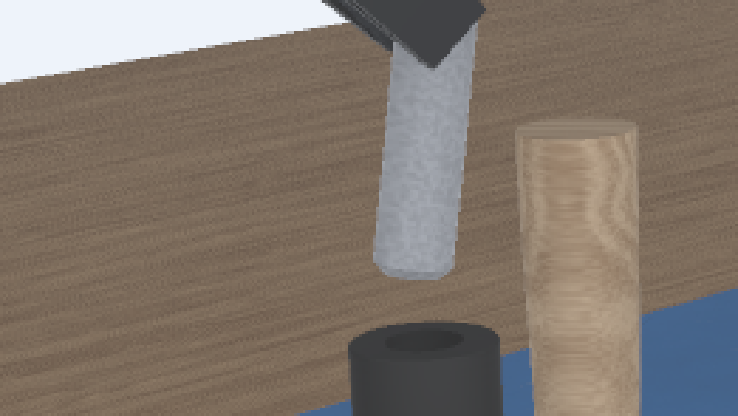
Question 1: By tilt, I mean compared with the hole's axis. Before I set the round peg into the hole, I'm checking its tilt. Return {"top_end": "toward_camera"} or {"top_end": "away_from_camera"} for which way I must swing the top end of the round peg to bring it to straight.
{"top_end": "toward_camera"}
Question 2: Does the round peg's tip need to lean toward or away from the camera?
It needs to lean away from the camera.
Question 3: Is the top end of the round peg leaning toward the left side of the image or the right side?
Right side
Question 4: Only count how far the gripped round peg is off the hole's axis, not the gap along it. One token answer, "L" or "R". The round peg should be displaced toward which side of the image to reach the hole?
R
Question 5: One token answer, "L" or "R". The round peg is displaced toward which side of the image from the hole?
L
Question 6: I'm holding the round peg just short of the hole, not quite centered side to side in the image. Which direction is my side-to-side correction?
Rightward.
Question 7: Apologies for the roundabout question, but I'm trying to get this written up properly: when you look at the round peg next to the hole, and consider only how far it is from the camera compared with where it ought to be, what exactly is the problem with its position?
It's too close to the camera
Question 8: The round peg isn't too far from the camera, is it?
No, it isn't.
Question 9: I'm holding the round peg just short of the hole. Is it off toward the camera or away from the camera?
It's off toward the camera.
